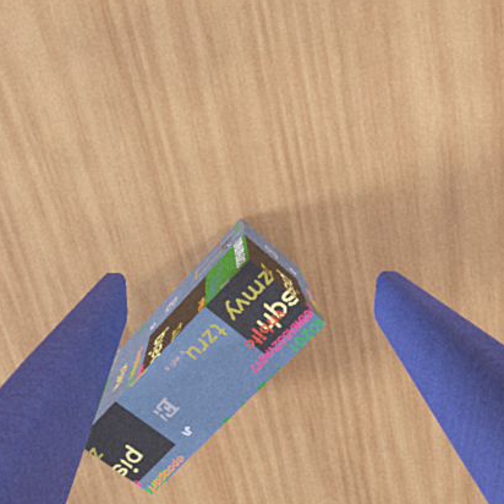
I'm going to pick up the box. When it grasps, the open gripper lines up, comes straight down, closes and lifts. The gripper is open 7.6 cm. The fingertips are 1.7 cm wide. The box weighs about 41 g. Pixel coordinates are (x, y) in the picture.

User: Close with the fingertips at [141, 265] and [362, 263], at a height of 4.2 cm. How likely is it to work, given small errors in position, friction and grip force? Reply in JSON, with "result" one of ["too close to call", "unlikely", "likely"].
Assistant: {"result": "unlikely"}
